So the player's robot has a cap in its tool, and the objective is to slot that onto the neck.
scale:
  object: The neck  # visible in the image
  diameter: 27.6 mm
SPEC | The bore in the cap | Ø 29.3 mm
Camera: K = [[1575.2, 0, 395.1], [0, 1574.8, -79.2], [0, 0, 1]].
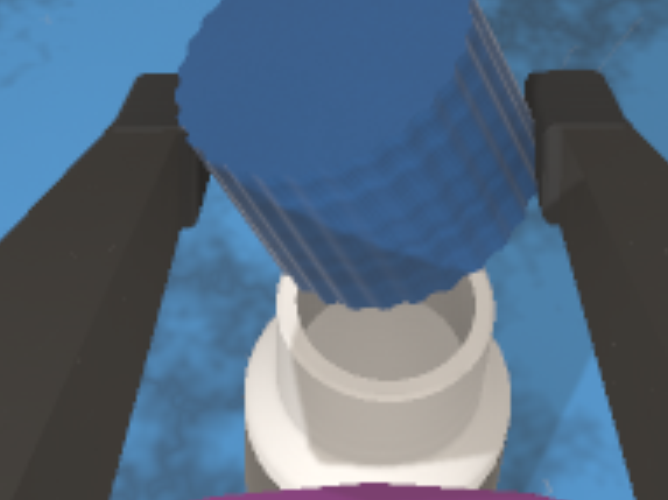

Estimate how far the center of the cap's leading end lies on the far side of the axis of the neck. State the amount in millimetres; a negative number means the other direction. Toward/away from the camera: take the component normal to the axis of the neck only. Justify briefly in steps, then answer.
Lower end at x=401, y=181, neck at x=386, y=300
Gap along the axis ≈ 28.0 mm
Pushed straight on, it lands at x=388, y=319
Its miss has a component of 18.7 px towards the camera
Scale that way ≈ 6.92 px/mm
Offset = 18.7 / 6.92 = 2.7 mm
Final answer: -2.7

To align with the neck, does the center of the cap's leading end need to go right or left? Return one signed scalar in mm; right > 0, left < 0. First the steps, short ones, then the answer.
Lower end at x=401, y=181, neck at x=386, y=300
Gap along the axis ≈ 28.0 mm
Pushed straight on, it lands at x=388, y=319
Its miss has a component of 4.0 px right
Scale that way ≈ 8.0 px/mm
Offset = 4.0 / 8.0 = 0.5 mm
Final answer: -0.5

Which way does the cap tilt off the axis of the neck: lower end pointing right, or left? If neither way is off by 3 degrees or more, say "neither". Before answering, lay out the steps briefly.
Lower end at x=401, y=181
20 mm back along its center line: x=334, y=69
If it were straight, that would be at x=411, y=63
The difference has a component of 76.6 px left
At about 9.64 px/mm, that's 76.6 / 9.64 = 7.9 mm
Its top leans asin(7.9 / 20) = 23° that way, so its lower end points right
Final answer: right

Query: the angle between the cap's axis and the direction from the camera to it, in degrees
42 degrees

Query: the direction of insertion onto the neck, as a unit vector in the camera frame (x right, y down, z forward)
[-0.05, 0.72, 0.69]

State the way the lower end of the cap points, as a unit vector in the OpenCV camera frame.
[0.35, 0.69, 0.64]
